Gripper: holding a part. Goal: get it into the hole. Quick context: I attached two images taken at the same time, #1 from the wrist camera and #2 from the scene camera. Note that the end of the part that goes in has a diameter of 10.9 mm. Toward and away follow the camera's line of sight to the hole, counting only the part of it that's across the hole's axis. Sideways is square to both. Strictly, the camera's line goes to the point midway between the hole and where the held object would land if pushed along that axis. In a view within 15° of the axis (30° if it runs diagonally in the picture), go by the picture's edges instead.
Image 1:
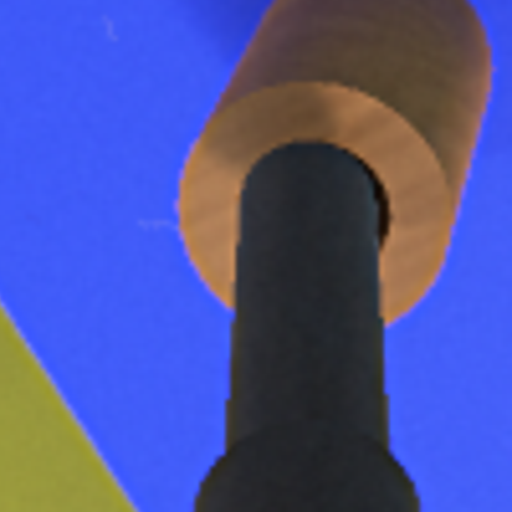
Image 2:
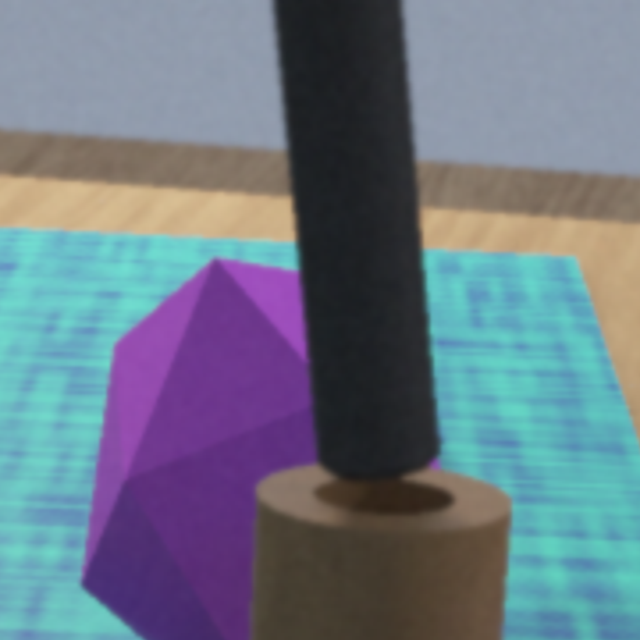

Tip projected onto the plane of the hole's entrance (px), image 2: (378, 502)
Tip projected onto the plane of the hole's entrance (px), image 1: (312, 186)
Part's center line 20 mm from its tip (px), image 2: (359, 239)
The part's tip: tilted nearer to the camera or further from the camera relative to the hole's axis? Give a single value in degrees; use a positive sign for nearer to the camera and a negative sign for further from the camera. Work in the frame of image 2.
1.8
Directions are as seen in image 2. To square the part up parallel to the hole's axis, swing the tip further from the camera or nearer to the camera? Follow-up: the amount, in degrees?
1.8° further
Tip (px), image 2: (380, 469)
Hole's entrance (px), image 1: (313, 213)
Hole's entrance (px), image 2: (384, 495)
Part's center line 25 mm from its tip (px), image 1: (307, 323)
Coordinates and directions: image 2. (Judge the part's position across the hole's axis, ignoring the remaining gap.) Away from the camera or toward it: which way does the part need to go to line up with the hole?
away
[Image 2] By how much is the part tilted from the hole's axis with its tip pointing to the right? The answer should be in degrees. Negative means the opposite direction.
8.4
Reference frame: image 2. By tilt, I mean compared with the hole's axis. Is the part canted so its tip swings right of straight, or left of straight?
Right
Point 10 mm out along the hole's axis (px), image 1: (295, 260)
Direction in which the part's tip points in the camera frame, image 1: [0.00, -0.27, 0.96]
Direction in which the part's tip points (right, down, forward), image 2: [0.10, 0.94, 0.34]
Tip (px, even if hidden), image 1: (307, 199)
